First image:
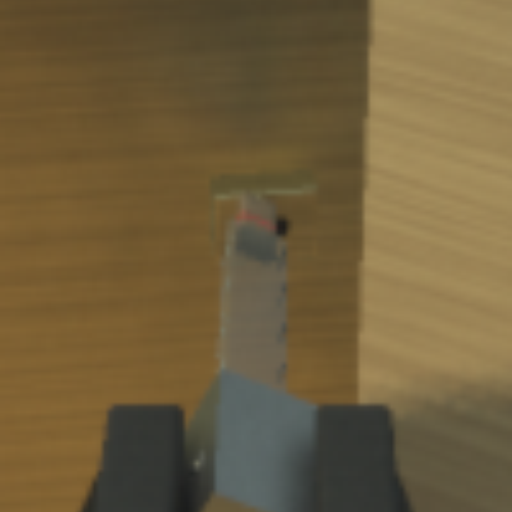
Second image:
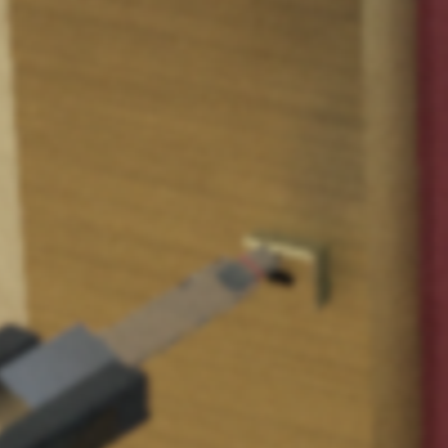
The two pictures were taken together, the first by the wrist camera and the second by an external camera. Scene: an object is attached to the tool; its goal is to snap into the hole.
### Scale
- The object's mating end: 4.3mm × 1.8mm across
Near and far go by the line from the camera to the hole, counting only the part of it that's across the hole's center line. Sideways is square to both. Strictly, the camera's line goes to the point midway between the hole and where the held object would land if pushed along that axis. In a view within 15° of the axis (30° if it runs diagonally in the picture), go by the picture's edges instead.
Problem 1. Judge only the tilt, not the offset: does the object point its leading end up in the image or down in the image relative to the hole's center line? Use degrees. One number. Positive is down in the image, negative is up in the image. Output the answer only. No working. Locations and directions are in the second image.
5
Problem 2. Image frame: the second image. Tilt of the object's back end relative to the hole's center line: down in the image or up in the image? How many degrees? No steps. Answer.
Up, 5°
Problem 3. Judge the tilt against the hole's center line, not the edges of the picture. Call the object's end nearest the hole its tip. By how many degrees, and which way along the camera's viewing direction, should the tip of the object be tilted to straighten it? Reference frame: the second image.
6° away from the camera
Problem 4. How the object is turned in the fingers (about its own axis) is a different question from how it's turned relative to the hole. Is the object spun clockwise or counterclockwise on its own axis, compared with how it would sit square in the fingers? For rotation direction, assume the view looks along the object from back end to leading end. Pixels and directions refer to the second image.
Clockwise
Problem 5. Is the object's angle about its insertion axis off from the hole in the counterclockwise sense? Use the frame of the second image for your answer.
No.
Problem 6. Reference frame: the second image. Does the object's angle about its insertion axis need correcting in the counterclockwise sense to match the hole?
Yes.
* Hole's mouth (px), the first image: (266, 228)
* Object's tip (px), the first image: (257, 204)
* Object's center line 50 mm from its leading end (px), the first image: (248, 499)
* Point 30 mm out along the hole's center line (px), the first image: (305, 385)
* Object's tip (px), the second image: (270, 255)
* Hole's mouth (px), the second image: (278, 277)
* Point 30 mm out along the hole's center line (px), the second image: (171, 368)
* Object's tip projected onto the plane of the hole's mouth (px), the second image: (271, 254)
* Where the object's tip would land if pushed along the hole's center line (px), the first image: (256, 202)
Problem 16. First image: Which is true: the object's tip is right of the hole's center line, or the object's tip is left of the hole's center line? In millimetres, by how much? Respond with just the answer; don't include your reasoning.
Left, 0.3 mm
